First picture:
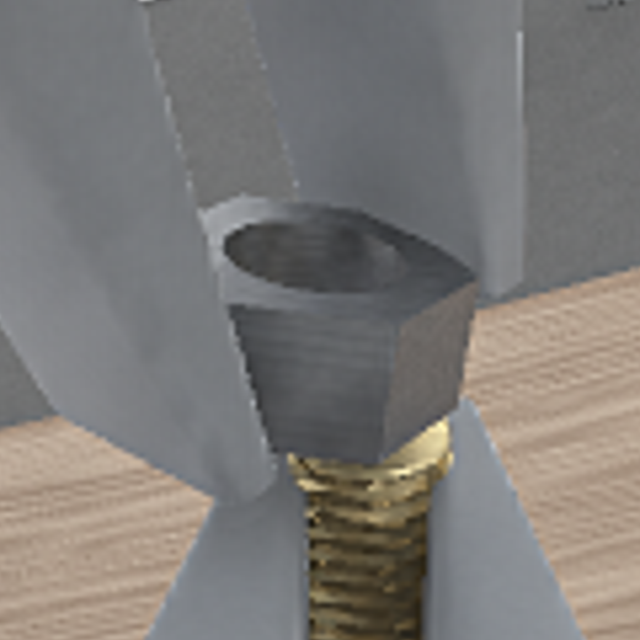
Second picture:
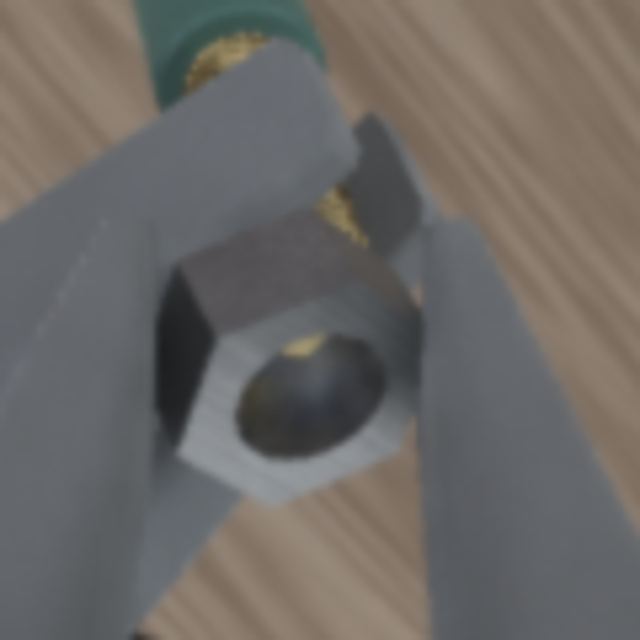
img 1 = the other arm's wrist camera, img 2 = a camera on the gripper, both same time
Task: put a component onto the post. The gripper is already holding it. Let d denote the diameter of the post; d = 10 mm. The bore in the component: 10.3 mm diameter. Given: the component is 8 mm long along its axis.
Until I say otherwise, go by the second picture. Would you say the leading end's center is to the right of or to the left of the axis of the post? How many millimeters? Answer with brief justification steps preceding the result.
Leading end at [265, 318], post at [313, 304]
Gap along the axis ≈ 3.4 mm
Pushed straight on, it lands at [257, 287]
Its miss has a component of 49.2 px to the left
Scale that way ≈ 14.65 px/mm
Offset = 49.2 / 14.65 = 3.4 mm
Final answer: 3.4 mm left
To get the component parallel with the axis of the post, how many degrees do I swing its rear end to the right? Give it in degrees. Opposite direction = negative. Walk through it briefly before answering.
Leading end at [265, 318]
10 mm back along its center line: [321, 414]
If it were straight, that would be at [294, 417]
The difference has a component of 26.4 px to the right
At about 16.04 px/mm, that's 26.4 / 16.04 = 1.6 mm
Its rear end leans asin(1.6 / 10) = 9° that way, so its leading end points to the left
Final answer: -9
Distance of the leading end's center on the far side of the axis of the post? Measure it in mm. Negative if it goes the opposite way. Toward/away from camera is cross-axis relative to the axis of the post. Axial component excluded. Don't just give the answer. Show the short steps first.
The second picture: leading end at [265, 318], post at [313, 304]
The first picture: leading end at [296, 392], post at [369, 428]
Let g be the gap along the axis, d the offset away from the second picture's camera, and s the offset to the right in the second picture
s ≈ -3.4 mm
In the second picture it looks -0.1 mm out along the axis: 0.64 g + 0.76 d + 0.02 s = -0.1
In the first picture it looks 2.0 mm out along the axis: 0.83 g - 0.27 d + 0.49 s = 2.0
Solving: g = 3.5 mm, d = -3.0 mm
Final answer: -3.0
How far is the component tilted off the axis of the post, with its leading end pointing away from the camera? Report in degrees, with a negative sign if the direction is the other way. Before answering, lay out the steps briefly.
Leading end at [265, 318]
10 mm back along its center line: [321, 414]
If it were straight, that would be at [294, 417]
The difference has a component of 6.7 px further from the camera
At about 11.64 px/mm, that's 6.7 / 11.64 = 0.6 mm
Its rear end leans asin(0.6 / 10) = 3° that way, so its leading end points nearer to the camera
Final answer: -3
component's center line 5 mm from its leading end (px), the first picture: [307, 313]
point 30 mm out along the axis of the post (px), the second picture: [417, 626]
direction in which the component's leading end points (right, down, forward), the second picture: [-0.33, -0.45, 0.83]
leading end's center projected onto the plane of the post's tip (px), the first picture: [296, 441]
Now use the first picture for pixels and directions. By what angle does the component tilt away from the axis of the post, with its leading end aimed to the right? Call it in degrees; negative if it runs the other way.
-8
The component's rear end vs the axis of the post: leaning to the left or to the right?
right
